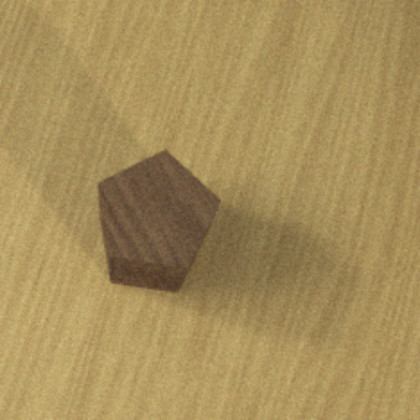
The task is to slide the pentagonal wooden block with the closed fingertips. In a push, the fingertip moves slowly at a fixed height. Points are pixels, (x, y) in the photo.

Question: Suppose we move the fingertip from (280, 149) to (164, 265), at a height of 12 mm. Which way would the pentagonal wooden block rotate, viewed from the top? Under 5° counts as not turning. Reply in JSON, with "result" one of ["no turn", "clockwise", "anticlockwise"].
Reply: {"result": "clockwise"}
